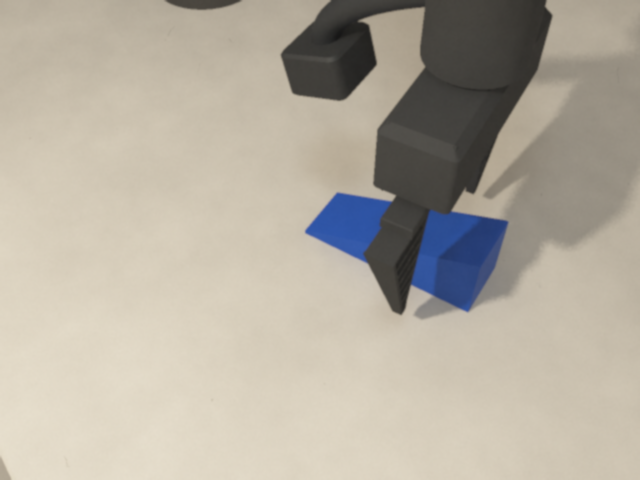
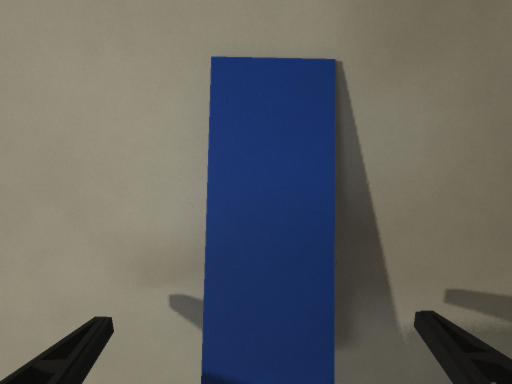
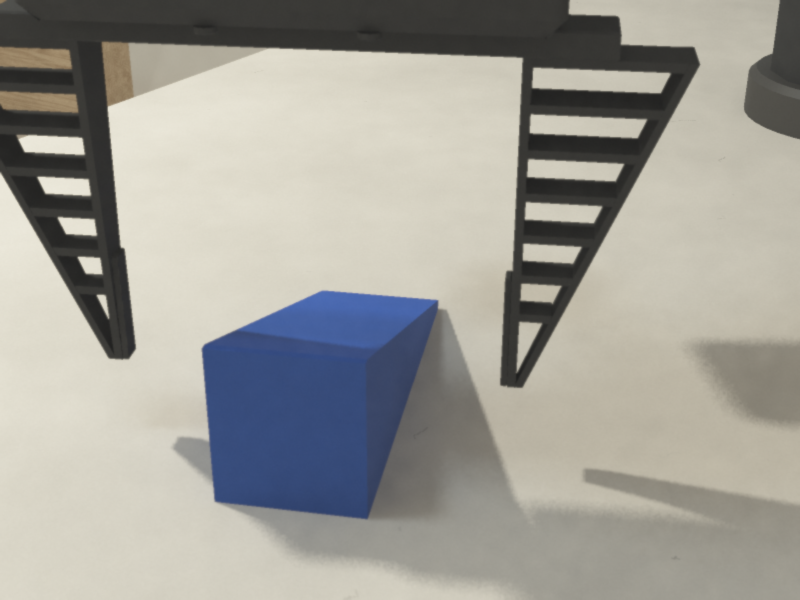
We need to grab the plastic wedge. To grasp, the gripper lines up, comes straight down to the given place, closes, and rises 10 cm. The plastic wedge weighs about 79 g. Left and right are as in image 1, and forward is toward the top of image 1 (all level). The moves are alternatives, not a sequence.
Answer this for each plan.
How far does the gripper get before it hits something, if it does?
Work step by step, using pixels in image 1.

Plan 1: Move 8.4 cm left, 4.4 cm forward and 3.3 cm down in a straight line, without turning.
Path of the gripper's tip: (437, 246) to (291, 224)
Height above the table: 2.1 cm to -1.2 cm
After 6.4 cm, a finger hits the table at (371, 180).
Answer: About 6.4 cm

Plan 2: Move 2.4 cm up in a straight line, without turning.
Path of the gripper's tip: (437, 246) to (443, 217)
Height above the table: 2.1 cm to 4.5 cm
Nothing is in the way.
Answer: All the way
